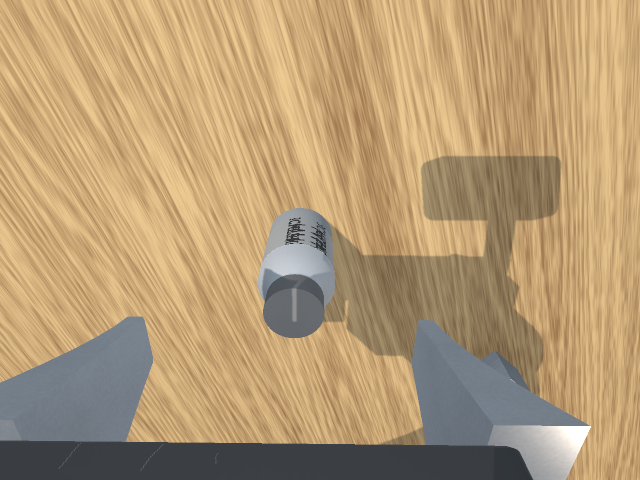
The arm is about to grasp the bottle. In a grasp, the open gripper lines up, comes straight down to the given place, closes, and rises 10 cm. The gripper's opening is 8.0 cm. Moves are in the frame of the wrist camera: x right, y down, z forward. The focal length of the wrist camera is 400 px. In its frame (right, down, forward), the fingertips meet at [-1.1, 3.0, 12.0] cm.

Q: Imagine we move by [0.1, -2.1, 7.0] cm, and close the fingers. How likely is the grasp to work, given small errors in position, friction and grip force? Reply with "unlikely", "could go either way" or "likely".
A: could go either way

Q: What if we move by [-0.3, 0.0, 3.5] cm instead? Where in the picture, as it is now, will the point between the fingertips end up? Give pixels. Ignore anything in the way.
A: [282, 318]

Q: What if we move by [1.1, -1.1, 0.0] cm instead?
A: [319, 302]
